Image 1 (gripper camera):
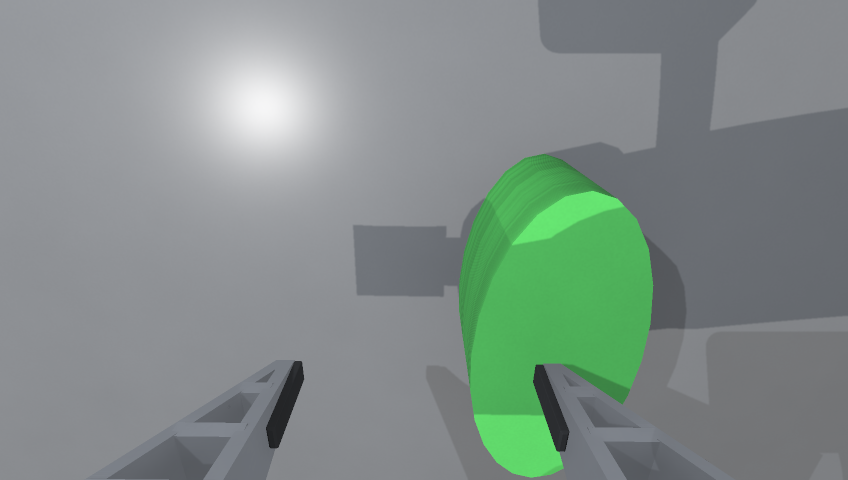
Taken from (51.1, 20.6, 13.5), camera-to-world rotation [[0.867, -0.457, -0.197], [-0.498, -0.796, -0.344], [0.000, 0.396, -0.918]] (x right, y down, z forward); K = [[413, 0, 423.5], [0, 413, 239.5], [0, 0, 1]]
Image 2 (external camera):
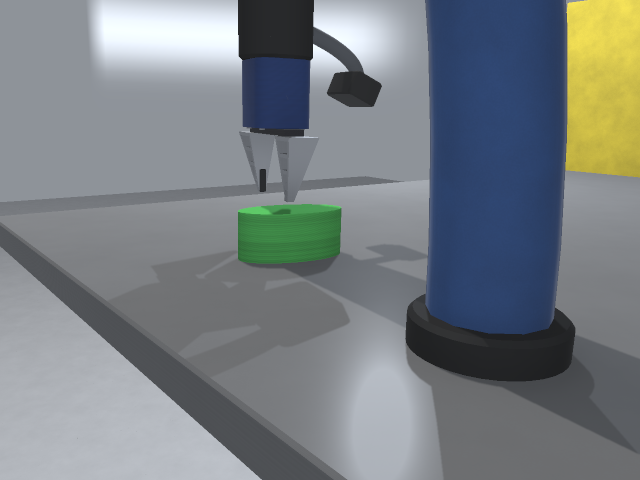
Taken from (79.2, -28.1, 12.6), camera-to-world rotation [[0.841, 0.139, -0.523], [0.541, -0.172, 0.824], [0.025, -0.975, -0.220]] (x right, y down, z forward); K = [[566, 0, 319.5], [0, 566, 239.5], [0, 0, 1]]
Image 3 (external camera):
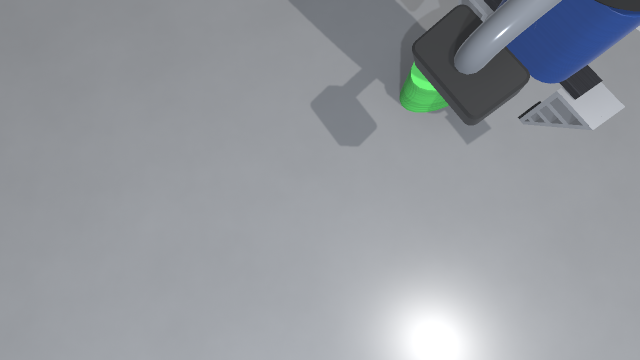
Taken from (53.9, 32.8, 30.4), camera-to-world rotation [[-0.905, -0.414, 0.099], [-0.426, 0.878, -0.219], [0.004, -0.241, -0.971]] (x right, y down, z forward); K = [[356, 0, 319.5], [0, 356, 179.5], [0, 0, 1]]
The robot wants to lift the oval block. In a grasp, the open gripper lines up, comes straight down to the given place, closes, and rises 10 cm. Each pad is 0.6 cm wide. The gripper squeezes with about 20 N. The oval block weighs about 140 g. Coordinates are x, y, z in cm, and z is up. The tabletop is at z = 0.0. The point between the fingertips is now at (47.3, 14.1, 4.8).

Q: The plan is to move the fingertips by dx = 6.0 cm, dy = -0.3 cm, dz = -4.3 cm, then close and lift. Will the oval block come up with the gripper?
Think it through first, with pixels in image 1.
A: Open fingertips: (488, 217) and (670, 220)
Their height above the table: 0.6 cm
Way in: a finger hits the oval block at (507, 257).
Answer: No.

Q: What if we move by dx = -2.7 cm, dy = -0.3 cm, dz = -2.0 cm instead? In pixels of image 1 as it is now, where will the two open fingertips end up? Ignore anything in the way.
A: (258, 366) and (446, 369)

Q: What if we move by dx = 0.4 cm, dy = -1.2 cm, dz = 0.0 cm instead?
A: (341, 393) and (565, 396)
